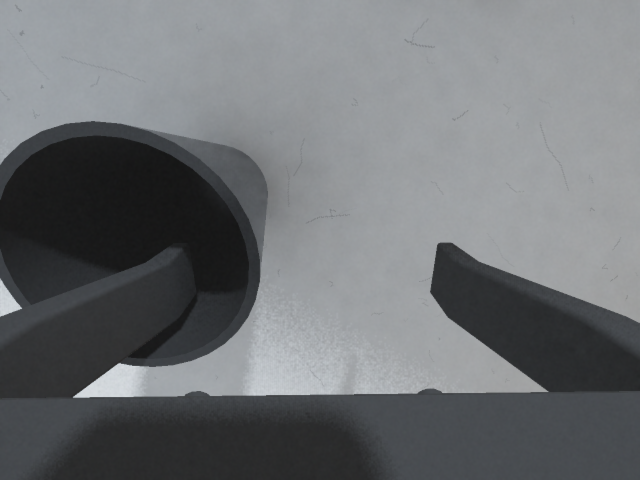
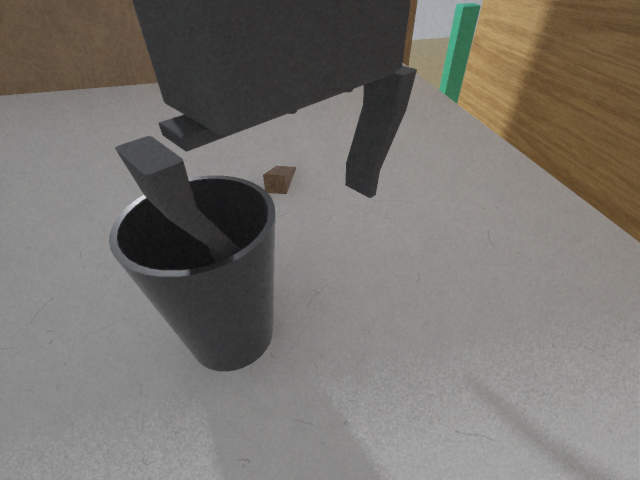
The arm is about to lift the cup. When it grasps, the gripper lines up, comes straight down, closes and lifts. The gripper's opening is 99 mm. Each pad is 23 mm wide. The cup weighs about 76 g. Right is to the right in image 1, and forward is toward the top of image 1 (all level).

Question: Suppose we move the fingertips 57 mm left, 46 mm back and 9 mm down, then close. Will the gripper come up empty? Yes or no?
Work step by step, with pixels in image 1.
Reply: Open fingertips: (95, 347) and (298, 345)
Their height above the table: 66 mm
Way in: clear.
Between the pads: nothing. They close 10 mm to the side of it.
Answer: Yes
